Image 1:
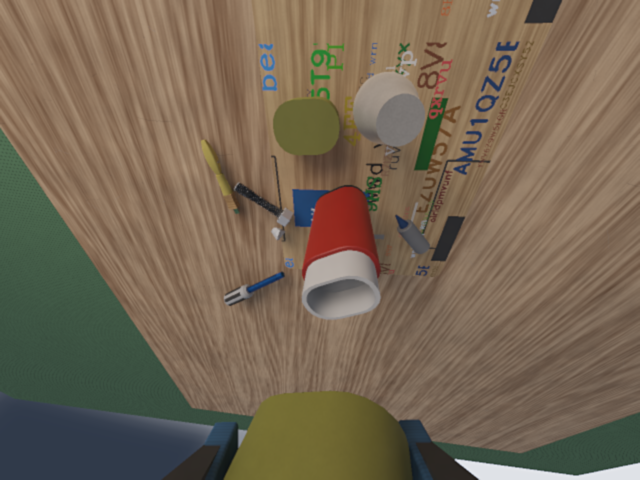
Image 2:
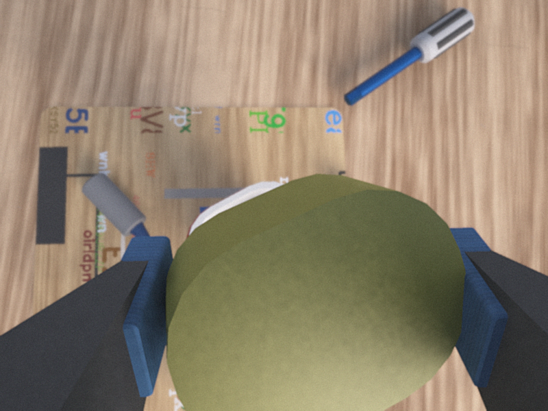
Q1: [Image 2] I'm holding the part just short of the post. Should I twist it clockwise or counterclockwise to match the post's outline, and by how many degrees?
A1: Counterclockwise, 4 degrees.

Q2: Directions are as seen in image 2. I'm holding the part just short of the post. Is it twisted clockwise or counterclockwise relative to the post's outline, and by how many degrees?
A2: Clockwise, 4 degrees.

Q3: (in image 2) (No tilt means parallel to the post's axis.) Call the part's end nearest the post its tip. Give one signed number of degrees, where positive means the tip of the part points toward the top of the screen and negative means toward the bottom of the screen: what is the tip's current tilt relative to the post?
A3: 17

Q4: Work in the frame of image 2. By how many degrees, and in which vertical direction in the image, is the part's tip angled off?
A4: 17° up

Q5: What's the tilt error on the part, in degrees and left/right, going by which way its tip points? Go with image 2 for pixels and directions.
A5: 9° left

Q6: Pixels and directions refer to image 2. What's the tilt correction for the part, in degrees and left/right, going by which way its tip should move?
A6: 9° right

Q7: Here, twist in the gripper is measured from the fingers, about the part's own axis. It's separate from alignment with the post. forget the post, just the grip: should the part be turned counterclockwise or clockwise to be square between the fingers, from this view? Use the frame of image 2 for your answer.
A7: clockwise

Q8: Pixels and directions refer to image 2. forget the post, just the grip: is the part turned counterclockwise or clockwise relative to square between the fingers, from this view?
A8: counterclockwise

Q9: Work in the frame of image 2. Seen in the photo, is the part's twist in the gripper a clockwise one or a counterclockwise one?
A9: It's a counterclockwise twist.

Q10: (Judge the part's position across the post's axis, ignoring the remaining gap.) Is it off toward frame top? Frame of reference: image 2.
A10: No

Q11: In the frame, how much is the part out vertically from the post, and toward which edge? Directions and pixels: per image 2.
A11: 13.2 mm, toward the bottom edge

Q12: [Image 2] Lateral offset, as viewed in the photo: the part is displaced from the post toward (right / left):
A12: Right

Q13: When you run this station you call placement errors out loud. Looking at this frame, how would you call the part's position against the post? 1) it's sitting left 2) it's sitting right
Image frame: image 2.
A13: 2
